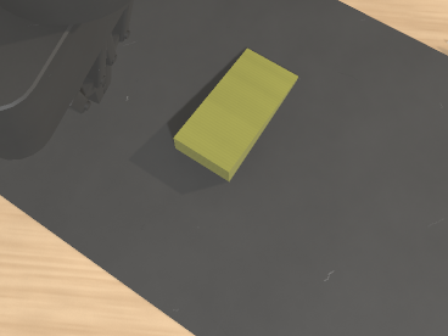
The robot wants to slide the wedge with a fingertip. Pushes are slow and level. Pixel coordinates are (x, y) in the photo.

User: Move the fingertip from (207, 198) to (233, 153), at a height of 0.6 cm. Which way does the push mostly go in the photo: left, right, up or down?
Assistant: up

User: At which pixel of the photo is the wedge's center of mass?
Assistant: (229, 121)

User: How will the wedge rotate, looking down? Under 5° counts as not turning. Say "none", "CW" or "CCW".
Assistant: CCW
